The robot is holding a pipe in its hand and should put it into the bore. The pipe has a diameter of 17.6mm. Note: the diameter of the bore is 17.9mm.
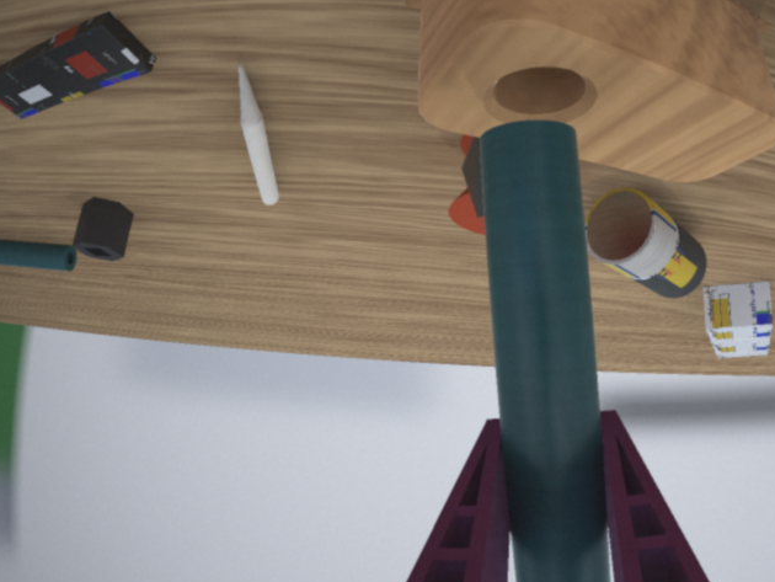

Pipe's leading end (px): (527, 137)
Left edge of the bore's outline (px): (493, 103)
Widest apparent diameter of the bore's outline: 93 px
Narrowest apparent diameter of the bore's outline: 49 px
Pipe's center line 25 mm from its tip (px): (538, 273)
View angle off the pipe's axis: 71 deg
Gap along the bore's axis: 9.2 mm
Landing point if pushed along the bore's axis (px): (524, 95)
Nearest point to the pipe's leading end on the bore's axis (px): (543, 141)
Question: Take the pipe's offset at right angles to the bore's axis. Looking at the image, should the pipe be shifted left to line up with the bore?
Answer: No
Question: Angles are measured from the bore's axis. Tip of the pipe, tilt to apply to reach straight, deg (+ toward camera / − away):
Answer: -9°
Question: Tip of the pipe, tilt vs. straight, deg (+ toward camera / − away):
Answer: 9°
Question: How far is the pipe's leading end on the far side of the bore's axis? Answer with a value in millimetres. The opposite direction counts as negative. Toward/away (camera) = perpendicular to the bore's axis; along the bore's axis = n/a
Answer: -2.0
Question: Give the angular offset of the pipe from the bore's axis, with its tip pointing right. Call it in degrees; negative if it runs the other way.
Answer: 0
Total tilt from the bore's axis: 9 deg
